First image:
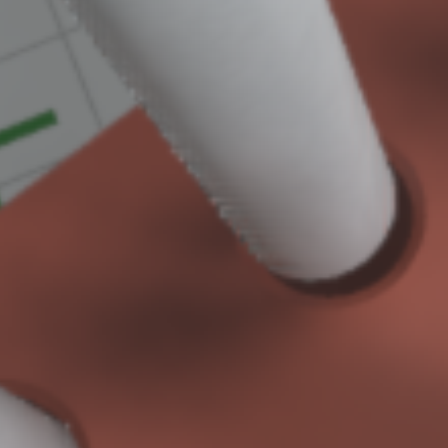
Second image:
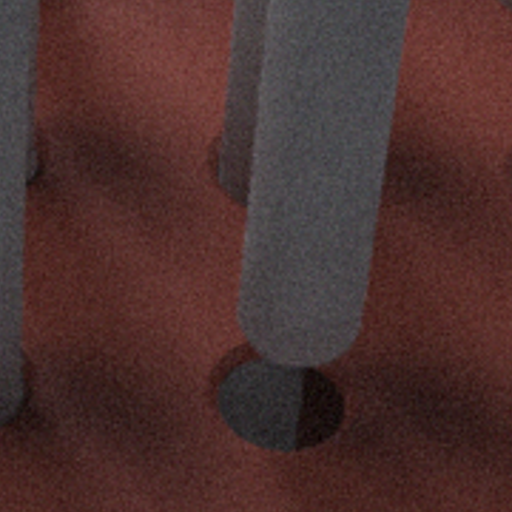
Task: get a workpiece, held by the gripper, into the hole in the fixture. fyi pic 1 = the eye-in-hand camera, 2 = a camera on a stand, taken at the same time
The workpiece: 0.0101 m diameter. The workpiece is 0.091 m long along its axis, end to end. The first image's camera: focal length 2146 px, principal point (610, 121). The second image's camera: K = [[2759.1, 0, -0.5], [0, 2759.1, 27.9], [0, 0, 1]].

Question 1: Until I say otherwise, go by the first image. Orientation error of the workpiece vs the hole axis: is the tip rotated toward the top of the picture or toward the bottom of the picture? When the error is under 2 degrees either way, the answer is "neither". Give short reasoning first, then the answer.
Tip at (315, 203)
30 mm back along its center line: (236, 57)
If it were straight, that would be at (236, 57)
The difference has a component of 0.0 px toward the bottom of the picture
At about 19.62 px/mm, that's 0.0 / 19.62 = 0.0 mm
Its back end leans asin(0.0 / 30) = 0° that way
=> neither
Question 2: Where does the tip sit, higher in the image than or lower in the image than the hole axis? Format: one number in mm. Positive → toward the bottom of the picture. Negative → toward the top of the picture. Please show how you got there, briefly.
Tip at (315, 203), hole at (330, 215)
Gap along the axis ≈ 7.8 mm
Pushed straight in, it lands at (330, 232)
Its miss has a component of 16.8 px toward the bottom of the picture
Scale that way ≈ 14.81 px/mm
Offset = 16.8 / 14.81 = 1.1 mm
=> 1.1
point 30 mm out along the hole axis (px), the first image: (261, 82)
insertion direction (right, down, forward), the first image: [-0.01, 0.27, 0.96]
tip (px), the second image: (297, 324)
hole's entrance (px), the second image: (281, 394)
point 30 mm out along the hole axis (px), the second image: (313, 141)
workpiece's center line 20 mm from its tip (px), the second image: (319, 153)
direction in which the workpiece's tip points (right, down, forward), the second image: [-0.01, 0.73, 0.68]
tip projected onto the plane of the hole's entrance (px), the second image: (289, 386)
